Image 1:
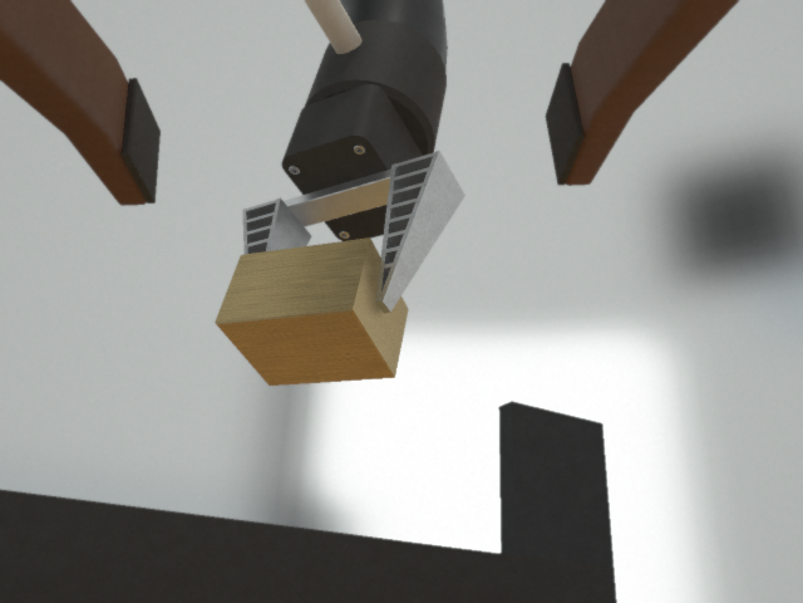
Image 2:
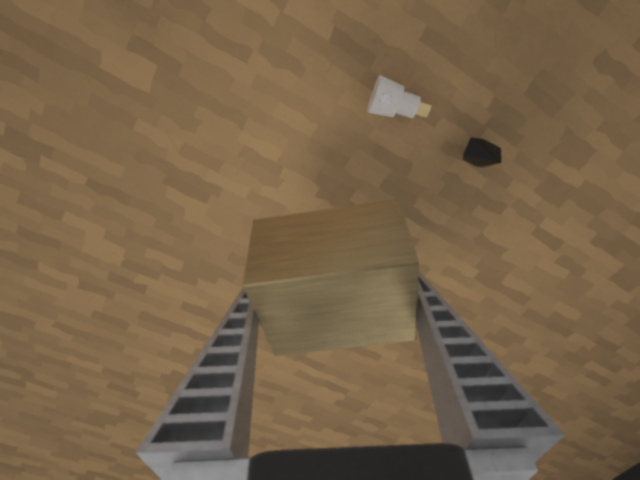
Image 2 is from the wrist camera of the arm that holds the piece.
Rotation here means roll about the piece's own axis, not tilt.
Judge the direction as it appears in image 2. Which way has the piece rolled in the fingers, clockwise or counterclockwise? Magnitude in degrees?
counterclockwise, 7.9 deg
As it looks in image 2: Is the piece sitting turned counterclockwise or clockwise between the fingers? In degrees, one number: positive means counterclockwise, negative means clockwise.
7.9
